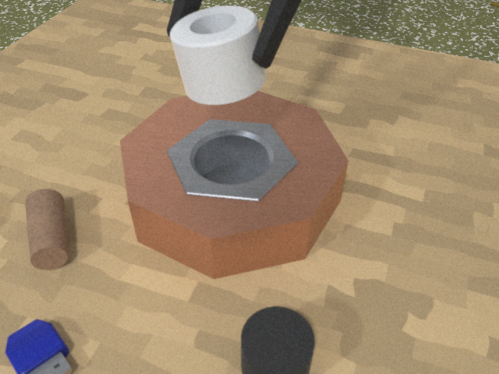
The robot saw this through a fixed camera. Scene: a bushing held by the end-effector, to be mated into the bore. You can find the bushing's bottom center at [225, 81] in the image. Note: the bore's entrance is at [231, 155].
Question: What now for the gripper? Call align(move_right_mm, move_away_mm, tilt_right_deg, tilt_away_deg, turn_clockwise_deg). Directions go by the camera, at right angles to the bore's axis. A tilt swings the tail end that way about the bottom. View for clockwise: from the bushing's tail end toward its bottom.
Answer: align(2.0, 1.3, 9, -3, 0)
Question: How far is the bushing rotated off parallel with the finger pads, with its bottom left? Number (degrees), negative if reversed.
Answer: -9.3
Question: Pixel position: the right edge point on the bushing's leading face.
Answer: [265, 75]
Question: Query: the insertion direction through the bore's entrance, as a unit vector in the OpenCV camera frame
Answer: [-0.01, 0.72, 0.70]
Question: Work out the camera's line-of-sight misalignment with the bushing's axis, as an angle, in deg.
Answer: 61.1
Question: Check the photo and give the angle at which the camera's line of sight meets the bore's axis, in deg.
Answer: 49.4
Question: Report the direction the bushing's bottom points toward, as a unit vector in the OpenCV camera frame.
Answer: [0.16, 0.73, 0.66]
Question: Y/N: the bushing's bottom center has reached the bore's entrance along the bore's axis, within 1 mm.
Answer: no
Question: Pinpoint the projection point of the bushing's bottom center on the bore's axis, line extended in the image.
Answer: [229, 80]
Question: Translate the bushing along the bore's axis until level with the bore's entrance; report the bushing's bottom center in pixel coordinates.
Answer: [227, 157]
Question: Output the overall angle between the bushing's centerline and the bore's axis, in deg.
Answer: 9.6
